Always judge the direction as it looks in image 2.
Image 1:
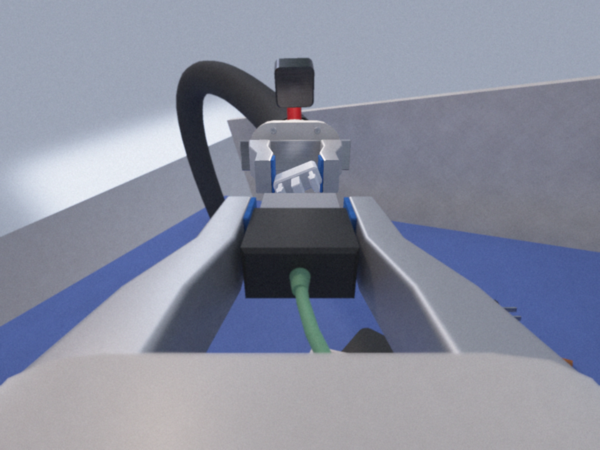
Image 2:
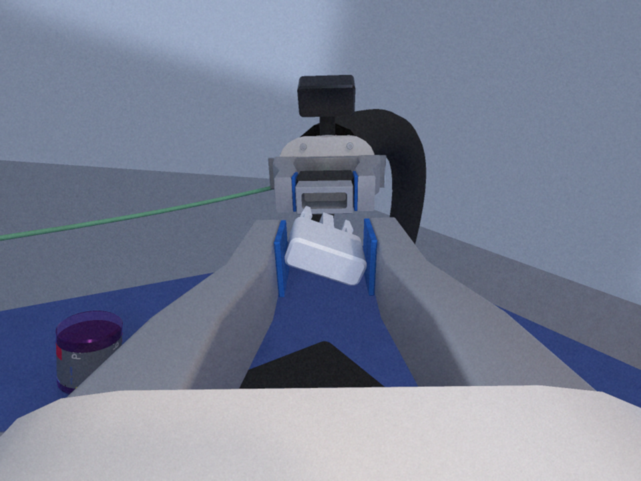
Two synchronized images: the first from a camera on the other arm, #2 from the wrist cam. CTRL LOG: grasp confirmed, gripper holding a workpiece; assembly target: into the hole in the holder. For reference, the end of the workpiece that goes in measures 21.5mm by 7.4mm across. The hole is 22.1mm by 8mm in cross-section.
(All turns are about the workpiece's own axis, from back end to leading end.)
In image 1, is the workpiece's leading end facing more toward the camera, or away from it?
Toward

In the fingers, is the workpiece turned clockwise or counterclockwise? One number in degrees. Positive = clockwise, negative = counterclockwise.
21.6

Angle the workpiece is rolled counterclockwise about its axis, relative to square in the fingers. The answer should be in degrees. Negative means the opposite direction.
-21.6
